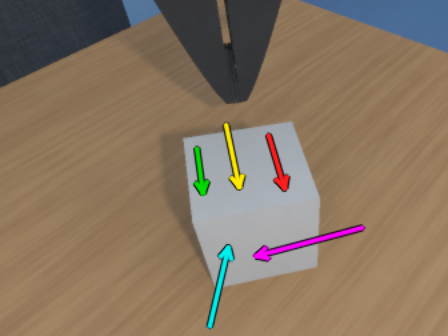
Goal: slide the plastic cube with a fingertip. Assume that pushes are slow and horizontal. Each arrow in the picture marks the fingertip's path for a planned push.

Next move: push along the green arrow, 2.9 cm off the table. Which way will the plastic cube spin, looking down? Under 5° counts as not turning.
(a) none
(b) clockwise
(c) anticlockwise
c

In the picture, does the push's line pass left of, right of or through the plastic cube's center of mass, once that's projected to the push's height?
Left of it

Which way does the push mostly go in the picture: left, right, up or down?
down

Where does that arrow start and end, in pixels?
From [197, 148] to [203, 193]
